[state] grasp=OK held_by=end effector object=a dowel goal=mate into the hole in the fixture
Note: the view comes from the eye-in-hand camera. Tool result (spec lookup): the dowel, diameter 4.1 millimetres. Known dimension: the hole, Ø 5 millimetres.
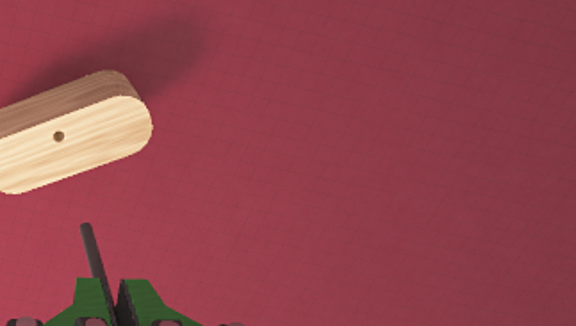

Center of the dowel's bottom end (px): (85, 227)
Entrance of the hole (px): (59, 136)
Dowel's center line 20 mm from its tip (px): (96, 268)
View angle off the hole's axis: 26.6 deg
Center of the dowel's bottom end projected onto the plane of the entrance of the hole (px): (60, 135)
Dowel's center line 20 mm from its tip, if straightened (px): (96, 268)
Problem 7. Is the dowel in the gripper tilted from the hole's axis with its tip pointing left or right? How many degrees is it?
0.0 deg
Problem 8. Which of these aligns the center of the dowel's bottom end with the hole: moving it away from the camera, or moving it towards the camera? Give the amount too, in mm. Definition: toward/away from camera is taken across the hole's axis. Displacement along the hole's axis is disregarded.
Away, 0.3 mm
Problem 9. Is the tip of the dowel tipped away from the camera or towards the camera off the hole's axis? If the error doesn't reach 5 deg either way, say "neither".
neither
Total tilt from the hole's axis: 0.0 deg
